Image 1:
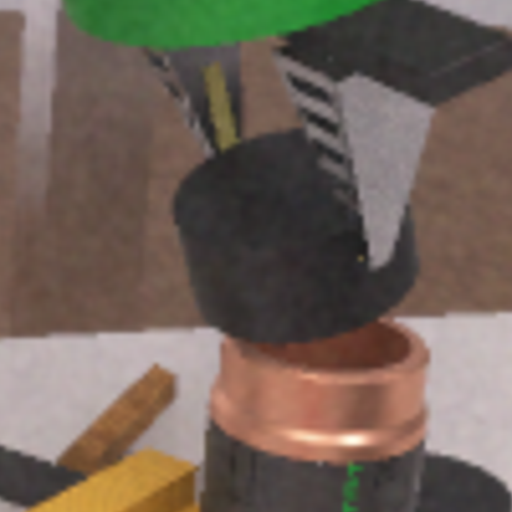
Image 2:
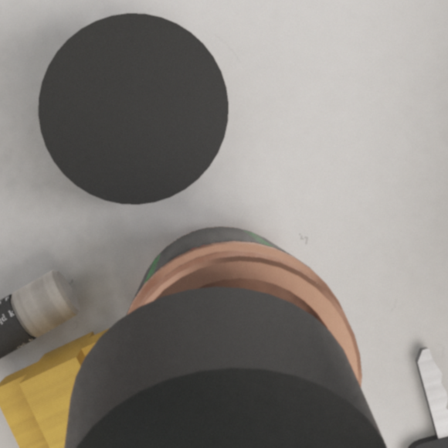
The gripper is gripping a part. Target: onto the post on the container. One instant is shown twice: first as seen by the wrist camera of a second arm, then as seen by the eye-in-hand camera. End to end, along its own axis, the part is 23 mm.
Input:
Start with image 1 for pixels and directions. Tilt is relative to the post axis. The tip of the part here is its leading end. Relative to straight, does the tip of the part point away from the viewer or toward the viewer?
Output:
away

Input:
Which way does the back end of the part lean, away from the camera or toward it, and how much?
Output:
Toward the camera, 16 degrees.

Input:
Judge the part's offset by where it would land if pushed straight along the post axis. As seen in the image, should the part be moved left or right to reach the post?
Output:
Right

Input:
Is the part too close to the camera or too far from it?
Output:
Too far

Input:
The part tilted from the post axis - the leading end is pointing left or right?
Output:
Right

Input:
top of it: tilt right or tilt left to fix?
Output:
right

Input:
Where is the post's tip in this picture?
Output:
(326, 338)

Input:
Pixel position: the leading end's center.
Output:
(306, 276)

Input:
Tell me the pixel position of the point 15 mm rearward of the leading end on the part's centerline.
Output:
(294, 217)

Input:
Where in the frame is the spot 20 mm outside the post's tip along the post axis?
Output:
(337, 249)

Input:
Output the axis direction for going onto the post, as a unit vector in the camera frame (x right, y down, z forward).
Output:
[-0.10, 0.93, 0.37]

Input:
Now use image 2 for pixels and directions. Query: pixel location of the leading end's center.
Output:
(214, 413)

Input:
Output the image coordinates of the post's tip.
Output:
(240, 377)

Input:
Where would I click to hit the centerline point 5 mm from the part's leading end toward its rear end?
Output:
(216, 432)

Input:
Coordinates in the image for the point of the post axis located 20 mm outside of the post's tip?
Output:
(249, 406)

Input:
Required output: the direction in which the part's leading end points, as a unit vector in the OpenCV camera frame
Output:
[-0.03, -0.39, 0.92]

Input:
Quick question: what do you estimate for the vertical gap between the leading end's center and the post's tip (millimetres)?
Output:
12.5

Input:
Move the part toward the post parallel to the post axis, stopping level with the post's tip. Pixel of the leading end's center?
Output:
(211, 394)

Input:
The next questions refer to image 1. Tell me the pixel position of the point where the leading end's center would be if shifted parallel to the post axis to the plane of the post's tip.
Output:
(300, 331)
